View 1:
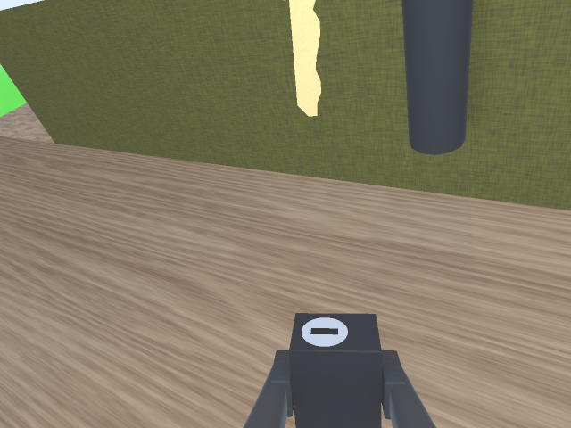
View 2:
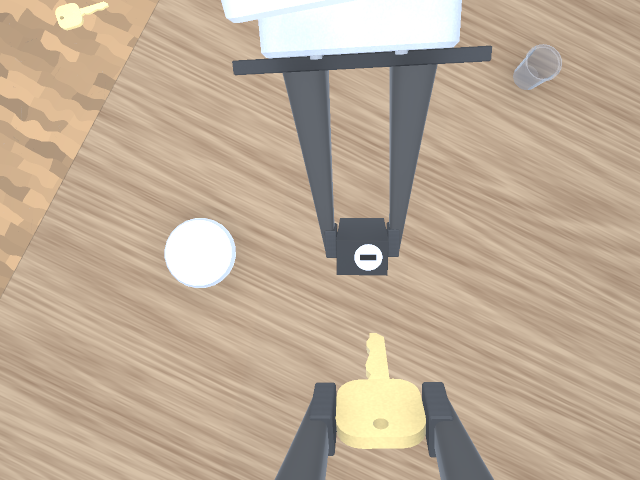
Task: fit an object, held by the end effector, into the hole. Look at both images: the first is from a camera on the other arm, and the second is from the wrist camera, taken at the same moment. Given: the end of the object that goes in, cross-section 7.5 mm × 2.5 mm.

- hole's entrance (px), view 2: (368, 257)
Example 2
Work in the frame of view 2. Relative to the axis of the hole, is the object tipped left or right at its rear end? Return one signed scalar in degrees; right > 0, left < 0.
+1.0
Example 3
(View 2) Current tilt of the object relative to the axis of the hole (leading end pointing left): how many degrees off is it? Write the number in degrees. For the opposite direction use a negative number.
+1.0
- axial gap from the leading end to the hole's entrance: 60.6 mm
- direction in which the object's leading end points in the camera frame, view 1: [0.09, 0.94, 0.32]
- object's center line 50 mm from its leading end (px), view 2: (382, 440)
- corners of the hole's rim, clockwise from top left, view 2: (360, 254), (376, 254), (376, 260), (360, 260)
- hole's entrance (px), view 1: (324, 331)
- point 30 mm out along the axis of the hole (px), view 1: (319, 236)
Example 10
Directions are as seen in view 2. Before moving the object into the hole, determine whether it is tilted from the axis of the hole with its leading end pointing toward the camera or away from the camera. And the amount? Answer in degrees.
toward, 0.9°
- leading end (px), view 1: (313, 115)
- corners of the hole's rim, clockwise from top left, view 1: (311, 328), (338, 328), (338, 334), (310, 334)
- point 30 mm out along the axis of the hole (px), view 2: (369, 281)
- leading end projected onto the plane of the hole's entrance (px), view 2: (369, 273)
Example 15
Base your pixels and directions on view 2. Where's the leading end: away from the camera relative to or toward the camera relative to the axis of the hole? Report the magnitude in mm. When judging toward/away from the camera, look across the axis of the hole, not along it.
away, 8.2 mm
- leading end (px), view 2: (372, 336)
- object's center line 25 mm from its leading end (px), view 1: (305, 8)
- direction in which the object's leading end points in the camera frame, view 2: [0.07, -0.31, 0.95]
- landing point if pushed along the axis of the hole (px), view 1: (323, 315)
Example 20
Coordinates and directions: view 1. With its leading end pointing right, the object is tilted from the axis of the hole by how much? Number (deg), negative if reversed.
+1.0
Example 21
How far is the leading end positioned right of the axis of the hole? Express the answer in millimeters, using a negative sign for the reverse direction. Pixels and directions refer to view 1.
-0.1
